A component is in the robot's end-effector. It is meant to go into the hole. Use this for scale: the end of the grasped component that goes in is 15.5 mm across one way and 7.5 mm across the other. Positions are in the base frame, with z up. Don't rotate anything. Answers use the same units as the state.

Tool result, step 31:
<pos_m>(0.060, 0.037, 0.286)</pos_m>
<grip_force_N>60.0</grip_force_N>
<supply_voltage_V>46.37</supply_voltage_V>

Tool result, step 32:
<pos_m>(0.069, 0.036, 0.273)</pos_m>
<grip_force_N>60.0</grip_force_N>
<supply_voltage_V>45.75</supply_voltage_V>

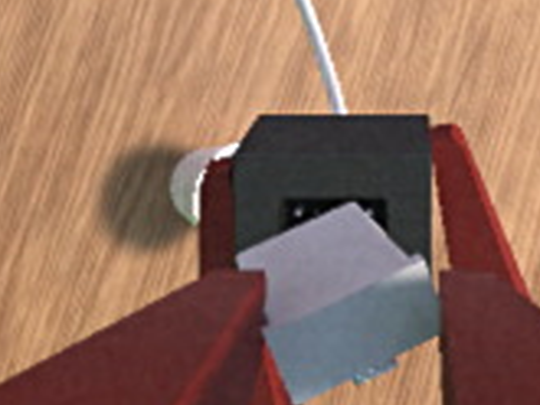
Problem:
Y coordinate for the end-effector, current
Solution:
0.036
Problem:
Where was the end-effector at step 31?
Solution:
(0.060, 0.037, 0.286)
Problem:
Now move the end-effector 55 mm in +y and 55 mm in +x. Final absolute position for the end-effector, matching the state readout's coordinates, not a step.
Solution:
(0.124, 0.091, 0.273)
